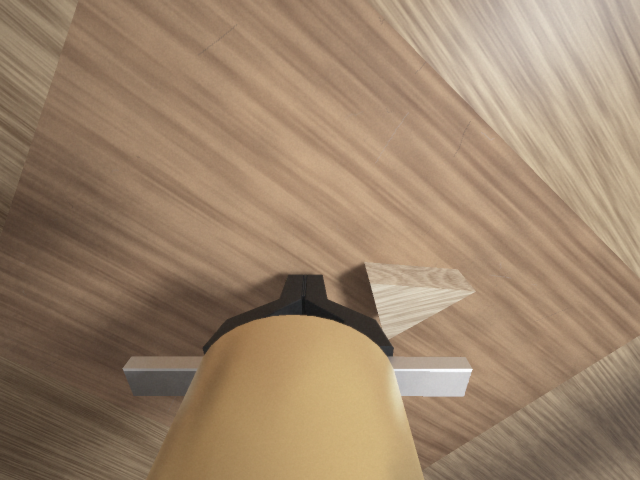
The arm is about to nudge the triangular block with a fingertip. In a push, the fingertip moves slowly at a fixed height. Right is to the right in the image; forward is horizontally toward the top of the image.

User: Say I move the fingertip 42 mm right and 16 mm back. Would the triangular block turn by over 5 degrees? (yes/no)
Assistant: yes

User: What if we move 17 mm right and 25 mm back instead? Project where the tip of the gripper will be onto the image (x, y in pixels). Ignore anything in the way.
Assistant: [337, 325]

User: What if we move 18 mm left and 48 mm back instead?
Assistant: [275, 357]

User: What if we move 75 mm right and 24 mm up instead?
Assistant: [475, 319]

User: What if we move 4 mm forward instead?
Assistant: [305, 280]
